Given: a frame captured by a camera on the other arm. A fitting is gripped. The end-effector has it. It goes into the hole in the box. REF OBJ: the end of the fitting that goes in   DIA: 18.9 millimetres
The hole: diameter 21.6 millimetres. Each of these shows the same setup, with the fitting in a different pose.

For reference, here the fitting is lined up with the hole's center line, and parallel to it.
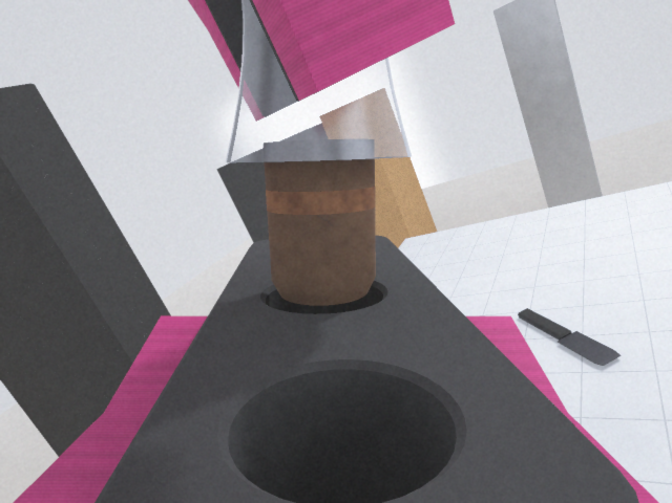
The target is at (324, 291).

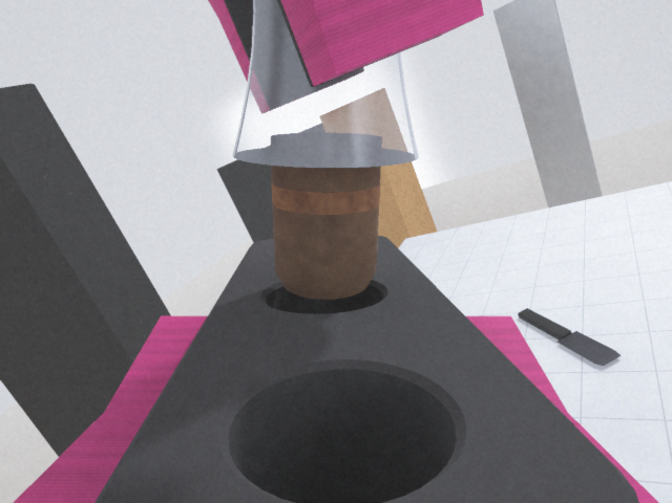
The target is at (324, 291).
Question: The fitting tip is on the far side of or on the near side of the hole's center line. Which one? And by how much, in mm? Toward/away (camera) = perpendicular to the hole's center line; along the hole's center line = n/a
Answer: Far side, 2.9 mm
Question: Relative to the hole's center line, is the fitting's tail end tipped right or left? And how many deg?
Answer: Right, 2 degrees
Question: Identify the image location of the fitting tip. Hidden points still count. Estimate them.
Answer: (325, 281)
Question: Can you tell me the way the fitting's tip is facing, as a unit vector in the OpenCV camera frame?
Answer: [-0.01, 0.95, 0.32]
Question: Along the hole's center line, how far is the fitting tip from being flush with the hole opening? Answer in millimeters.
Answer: 1.1 mm

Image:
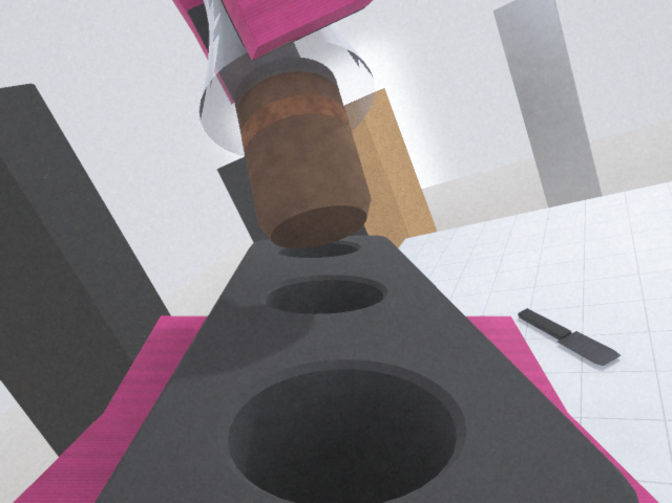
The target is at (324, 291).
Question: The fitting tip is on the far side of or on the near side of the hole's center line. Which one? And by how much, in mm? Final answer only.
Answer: Near side, 6.7 mm
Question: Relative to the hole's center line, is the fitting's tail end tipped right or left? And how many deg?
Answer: Left, 11 degrees
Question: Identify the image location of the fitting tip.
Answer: (319, 228)
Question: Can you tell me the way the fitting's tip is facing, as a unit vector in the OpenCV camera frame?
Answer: [0.23, 0.92, -0.32]
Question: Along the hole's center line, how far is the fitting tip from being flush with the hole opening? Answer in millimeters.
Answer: 12.8 mm

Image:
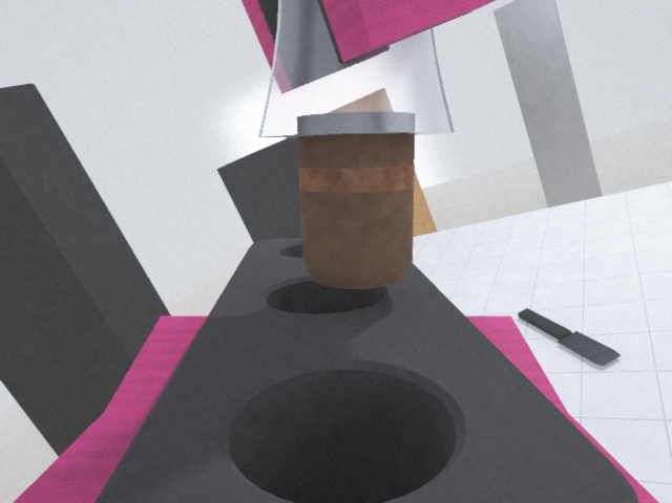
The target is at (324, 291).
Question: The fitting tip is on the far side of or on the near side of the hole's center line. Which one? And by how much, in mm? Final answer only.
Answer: Near side, 2.9 mm
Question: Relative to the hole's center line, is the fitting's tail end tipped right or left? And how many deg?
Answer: 0 degrees
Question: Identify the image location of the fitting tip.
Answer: (357, 274)
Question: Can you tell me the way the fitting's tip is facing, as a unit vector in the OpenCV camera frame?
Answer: [0.02, 0.97, 0.23]
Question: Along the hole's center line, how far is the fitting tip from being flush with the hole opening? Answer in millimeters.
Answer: 3.9 mm

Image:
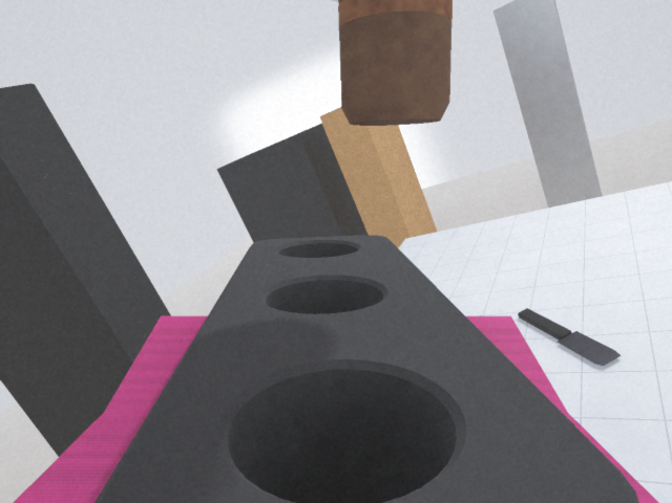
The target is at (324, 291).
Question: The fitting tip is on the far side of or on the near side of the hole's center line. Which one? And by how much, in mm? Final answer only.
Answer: Far side, 4.6 mm
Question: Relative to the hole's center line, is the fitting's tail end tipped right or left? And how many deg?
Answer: 0 degrees
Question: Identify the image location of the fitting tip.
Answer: (394, 122)
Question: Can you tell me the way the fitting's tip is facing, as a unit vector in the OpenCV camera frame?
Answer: [0.03, 0.98, 0.21]
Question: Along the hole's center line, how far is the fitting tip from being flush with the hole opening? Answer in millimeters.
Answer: 29.8 mm

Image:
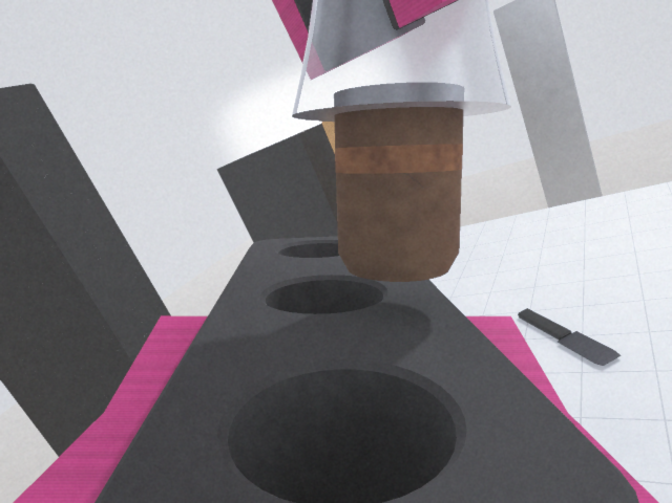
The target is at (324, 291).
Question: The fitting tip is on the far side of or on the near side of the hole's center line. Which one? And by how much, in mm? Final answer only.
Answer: Near side, 8.6 mm
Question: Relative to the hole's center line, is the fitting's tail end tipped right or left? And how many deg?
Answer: 0 degrees
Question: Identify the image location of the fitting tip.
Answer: (397, 267)
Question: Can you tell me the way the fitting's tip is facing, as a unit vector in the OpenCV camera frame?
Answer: [0.03, 0.98, 0.21]
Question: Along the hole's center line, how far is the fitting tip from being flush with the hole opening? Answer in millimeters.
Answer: 6.5 mm

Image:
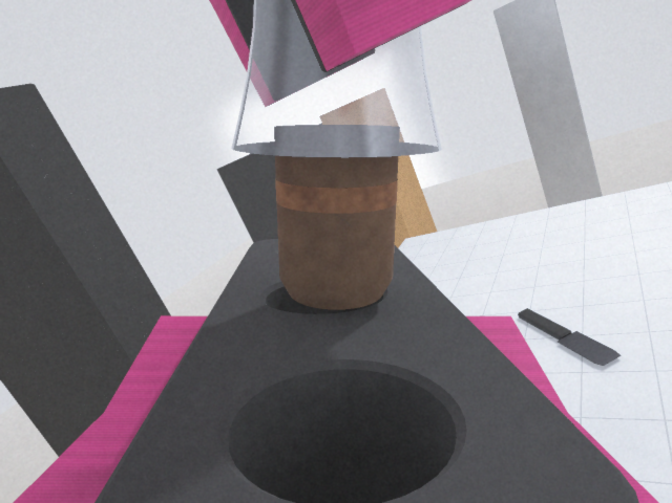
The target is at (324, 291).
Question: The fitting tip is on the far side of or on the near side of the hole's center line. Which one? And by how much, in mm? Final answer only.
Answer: Near side, 5.8 mm
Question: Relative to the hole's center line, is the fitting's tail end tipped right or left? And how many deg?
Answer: Right, 2 degrees
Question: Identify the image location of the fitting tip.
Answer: (336, 289)
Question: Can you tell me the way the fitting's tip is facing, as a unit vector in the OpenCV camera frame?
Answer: [0.00, 0.95, 0.31]
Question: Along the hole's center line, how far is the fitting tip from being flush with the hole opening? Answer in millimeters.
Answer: 2.2 mm

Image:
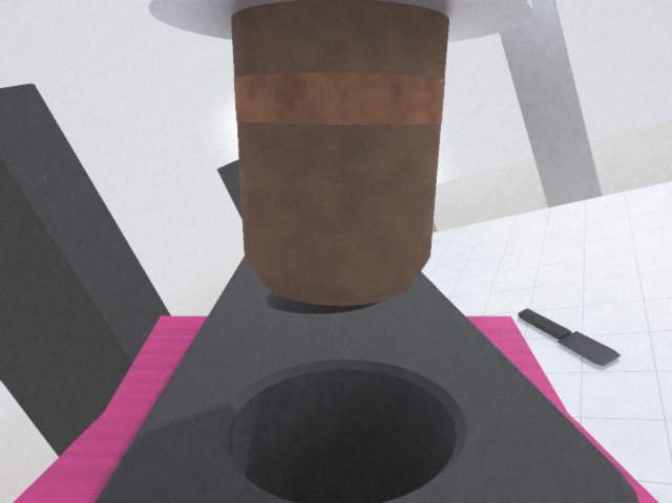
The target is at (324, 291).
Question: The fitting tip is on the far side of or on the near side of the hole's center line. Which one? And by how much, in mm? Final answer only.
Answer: Near side, 33.0 mm
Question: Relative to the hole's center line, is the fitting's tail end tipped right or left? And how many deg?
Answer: Right, 2 degrees
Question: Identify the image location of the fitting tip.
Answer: (337, 273)
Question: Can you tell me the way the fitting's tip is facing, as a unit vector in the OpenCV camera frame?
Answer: [-0.01, 0.95, 0.31]
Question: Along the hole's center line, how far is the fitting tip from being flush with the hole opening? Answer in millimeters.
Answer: 12.3 mm
